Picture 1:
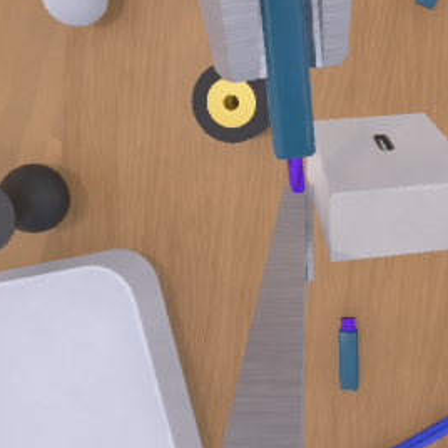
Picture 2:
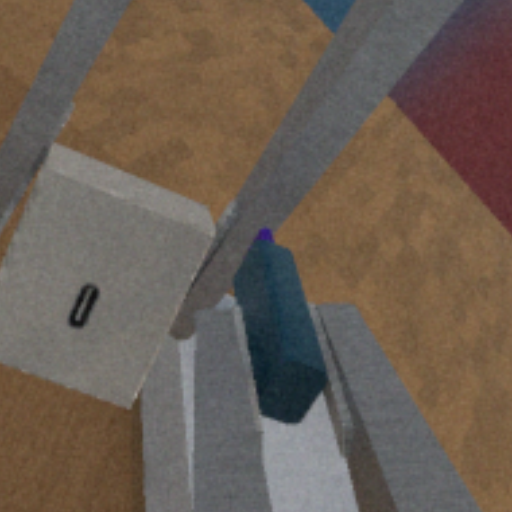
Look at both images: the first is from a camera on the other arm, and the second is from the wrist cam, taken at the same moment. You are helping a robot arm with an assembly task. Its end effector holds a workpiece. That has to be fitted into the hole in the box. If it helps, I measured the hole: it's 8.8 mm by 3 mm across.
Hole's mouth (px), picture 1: [383, 142]
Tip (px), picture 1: [297, 185]
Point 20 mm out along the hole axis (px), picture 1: [386, 59]
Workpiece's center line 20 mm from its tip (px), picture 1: [287, 80]
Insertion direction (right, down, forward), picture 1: [0.01, 0.90, 0.43]
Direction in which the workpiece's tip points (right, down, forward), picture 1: [0.07, 0.95, 0.29]
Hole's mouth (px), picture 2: [83, 306]
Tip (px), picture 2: [257, 246]
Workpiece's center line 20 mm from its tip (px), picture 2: [271, 309]
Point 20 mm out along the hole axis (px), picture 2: [79, 357]
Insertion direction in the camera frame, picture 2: [-0.07, -0.36, 0.93]
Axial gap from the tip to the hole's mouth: 4 mm
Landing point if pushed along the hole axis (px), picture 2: [254, 239]
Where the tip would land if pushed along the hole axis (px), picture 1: [297, 202]

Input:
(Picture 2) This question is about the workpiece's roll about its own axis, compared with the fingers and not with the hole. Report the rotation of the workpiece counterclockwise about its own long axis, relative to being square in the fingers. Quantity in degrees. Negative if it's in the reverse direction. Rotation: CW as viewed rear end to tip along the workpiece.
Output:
-26

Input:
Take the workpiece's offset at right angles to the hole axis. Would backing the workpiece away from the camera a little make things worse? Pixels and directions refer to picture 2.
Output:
No

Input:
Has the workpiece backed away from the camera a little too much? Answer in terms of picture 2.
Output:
No

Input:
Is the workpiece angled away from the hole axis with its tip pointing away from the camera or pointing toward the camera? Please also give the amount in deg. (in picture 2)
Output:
9 degrees toward

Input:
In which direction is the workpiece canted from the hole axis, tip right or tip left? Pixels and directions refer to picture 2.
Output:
Right

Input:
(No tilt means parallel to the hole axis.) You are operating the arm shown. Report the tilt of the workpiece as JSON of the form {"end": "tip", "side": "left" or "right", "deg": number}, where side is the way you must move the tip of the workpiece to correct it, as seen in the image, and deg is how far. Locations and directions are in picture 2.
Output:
{"end": "tip", "side": "left", "deg": 3}
